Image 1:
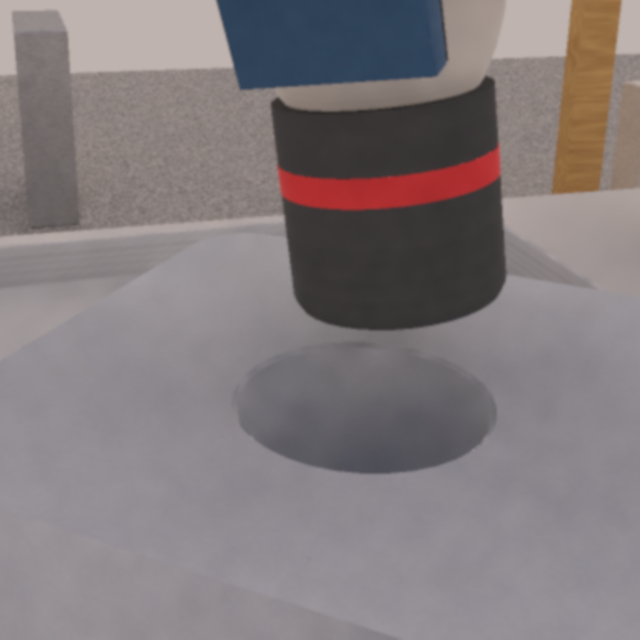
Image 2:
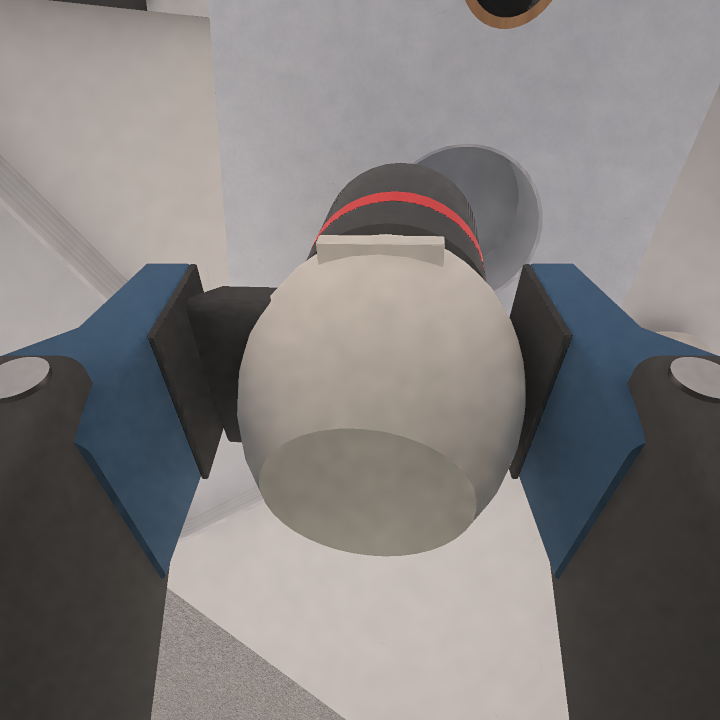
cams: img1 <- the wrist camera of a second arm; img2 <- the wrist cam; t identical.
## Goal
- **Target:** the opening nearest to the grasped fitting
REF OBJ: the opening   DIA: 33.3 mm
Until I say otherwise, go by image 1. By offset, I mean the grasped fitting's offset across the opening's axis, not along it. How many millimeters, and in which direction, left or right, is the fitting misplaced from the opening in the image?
4 mm, right
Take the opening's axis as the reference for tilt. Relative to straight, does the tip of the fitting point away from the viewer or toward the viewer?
toward
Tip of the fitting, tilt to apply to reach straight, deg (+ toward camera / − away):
-2°
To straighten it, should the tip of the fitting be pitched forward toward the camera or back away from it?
The tip should be pitched back away from the camera.
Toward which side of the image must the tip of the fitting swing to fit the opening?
Left
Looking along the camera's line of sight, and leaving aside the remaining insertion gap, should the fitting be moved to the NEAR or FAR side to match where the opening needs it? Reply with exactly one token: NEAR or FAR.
NEAR
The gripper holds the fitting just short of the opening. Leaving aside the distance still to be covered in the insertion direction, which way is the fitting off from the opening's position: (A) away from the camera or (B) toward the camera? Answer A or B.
A
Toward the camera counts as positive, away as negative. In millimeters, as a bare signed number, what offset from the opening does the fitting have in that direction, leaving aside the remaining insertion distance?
-12
